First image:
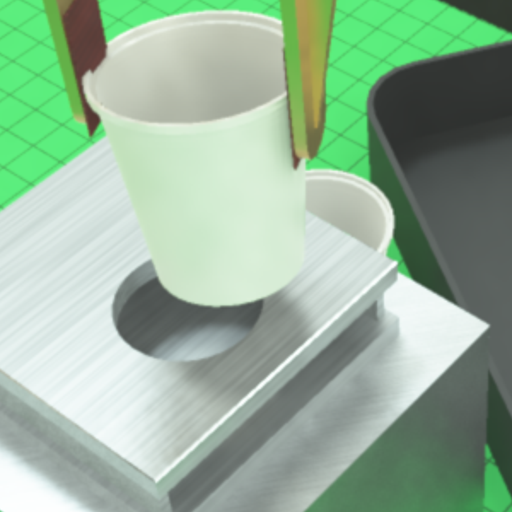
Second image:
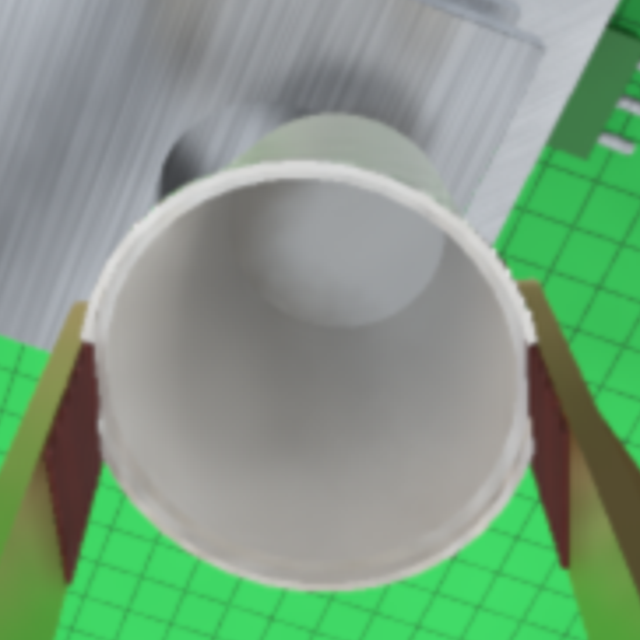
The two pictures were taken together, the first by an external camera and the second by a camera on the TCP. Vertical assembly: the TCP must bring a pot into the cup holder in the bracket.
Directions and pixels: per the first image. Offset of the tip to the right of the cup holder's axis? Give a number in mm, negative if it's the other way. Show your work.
Tip at (231, 259), cup holder at (188, 302)
Gap along the axis ≈ 15.5 mm
Pushed straight in, it lands at (237, 301)
Its miss has a component of 49.2 px to the right
Scale that way ≈ 3.95 px/mm
Offset = 49.2 / 3.95 = 12.5 mm
=> 12.5
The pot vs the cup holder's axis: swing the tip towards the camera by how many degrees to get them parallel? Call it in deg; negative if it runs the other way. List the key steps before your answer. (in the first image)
If it were straight, the pot would be seen about 44° from end-on
It's seen about 54° from end-on
Its tail end leans 54 - 44 = 10° further from the camera, so its tip points nearer to the camera
=> -10
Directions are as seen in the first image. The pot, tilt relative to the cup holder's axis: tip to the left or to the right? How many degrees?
0 deg
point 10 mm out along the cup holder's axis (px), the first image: (182, 276)
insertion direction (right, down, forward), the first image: [0.00, 0.68, 0.73]
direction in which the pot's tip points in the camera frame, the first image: [0.05, 0.79, 0.61]
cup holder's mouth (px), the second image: (265, 203)
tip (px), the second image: (336, 224)
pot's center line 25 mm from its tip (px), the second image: (324, 282)
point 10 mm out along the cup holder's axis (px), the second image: (263, 230)
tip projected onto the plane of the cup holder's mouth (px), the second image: (333, 183)
